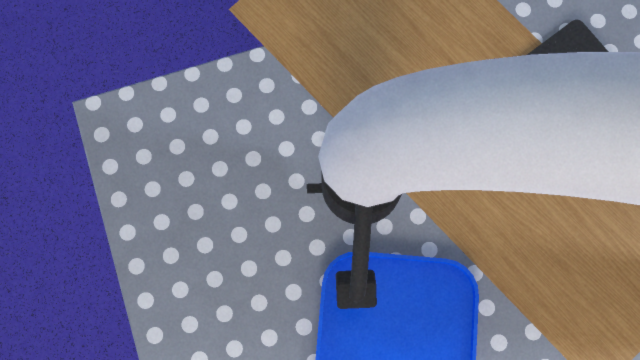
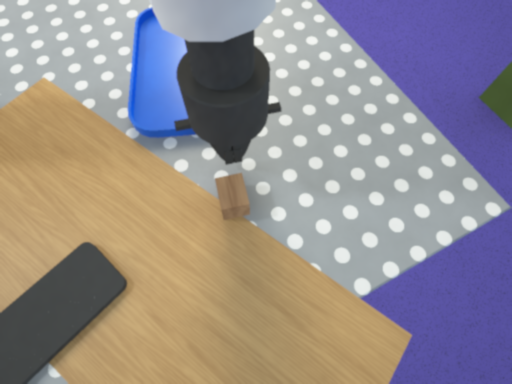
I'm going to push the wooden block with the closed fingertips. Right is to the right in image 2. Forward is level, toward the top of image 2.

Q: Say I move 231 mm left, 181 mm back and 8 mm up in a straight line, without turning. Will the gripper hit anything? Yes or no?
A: No
